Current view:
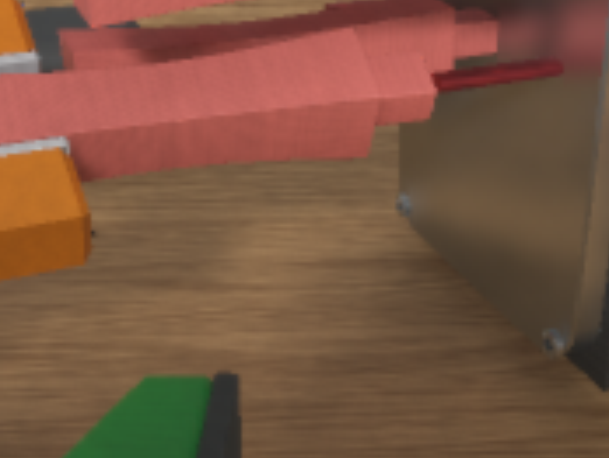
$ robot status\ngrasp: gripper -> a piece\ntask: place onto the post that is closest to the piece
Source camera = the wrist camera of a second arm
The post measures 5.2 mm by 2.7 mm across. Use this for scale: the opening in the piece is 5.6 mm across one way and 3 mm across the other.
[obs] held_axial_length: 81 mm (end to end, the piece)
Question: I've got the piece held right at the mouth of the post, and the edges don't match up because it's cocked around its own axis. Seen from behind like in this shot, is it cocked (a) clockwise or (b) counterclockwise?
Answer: a

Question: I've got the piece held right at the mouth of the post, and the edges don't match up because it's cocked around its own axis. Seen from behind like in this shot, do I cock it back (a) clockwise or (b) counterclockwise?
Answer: b

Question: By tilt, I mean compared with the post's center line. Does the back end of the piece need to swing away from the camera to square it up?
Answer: No

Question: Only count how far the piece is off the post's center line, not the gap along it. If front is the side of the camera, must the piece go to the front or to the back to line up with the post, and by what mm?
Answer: To the back, 6 mm.
